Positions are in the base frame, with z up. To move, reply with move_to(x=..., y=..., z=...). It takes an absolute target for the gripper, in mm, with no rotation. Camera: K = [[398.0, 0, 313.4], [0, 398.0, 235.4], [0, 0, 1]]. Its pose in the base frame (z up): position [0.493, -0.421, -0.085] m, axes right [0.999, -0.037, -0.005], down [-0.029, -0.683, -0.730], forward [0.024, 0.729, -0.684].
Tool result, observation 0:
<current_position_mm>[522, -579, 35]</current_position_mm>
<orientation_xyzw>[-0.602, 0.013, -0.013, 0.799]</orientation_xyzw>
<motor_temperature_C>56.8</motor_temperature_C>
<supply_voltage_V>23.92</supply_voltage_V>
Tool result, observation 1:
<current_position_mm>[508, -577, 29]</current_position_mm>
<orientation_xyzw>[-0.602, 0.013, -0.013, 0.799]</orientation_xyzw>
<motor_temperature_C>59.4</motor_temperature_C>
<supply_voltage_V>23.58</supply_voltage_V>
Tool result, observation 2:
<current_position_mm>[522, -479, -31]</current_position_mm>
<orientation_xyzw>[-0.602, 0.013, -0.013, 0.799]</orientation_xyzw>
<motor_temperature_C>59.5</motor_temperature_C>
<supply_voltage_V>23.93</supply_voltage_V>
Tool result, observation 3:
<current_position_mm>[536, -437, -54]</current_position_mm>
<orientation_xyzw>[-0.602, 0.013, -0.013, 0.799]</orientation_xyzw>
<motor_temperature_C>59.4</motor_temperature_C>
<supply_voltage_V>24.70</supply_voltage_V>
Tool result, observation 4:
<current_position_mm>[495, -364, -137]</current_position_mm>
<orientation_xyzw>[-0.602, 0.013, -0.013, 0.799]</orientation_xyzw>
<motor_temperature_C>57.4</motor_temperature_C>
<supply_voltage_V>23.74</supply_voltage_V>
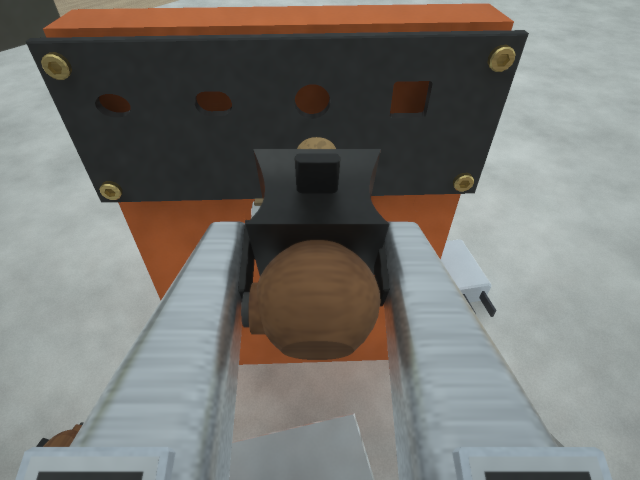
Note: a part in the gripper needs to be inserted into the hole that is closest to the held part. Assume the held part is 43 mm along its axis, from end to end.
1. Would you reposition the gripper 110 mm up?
move_to(x=495, y=-364, z=-27)
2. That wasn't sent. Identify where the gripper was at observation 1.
[508, -577, 29]
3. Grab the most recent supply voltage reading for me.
23.74 V
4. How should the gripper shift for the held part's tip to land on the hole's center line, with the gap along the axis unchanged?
move_to(x=495, y=-364, z=-138)
